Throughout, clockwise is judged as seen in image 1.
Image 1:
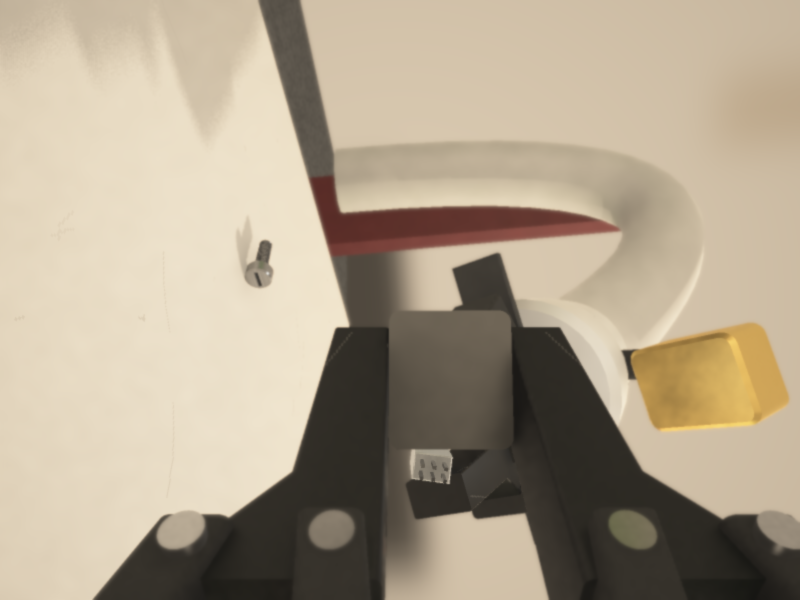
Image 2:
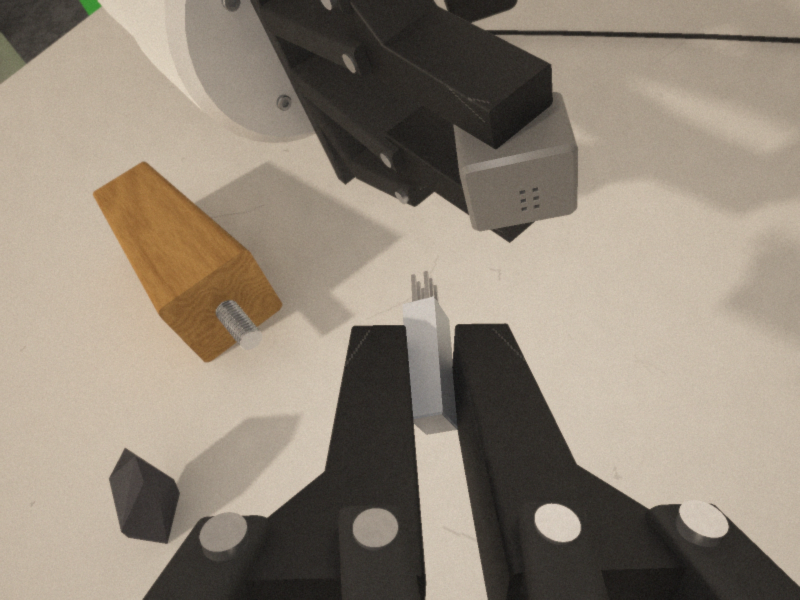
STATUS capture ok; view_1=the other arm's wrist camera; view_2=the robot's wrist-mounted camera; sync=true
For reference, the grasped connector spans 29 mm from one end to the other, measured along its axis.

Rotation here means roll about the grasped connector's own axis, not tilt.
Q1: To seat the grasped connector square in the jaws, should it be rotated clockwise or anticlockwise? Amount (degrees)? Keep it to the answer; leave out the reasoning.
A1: Anticlockwise, 24°
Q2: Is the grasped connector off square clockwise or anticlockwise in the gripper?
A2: Clockwise
